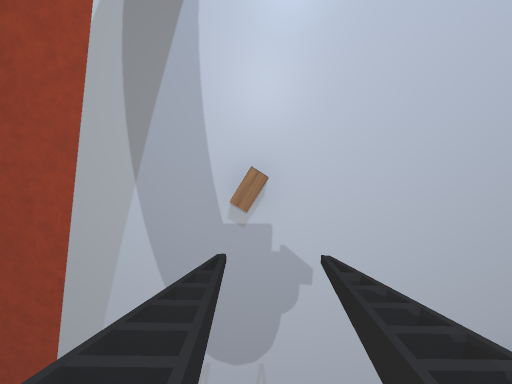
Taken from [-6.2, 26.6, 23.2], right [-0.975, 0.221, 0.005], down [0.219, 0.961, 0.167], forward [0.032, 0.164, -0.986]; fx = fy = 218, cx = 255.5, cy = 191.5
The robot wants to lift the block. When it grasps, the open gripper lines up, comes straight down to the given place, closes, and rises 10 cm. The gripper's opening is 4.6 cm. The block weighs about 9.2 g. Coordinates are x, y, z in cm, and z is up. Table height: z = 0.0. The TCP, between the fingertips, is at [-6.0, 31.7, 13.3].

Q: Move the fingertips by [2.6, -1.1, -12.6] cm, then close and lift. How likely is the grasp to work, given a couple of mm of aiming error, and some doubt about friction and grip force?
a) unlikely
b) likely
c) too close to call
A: c

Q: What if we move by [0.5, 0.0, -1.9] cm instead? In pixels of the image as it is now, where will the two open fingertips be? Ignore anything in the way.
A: [221, 244] and [301, 245]

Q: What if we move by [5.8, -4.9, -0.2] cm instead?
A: [79, 186] and [179, 187]
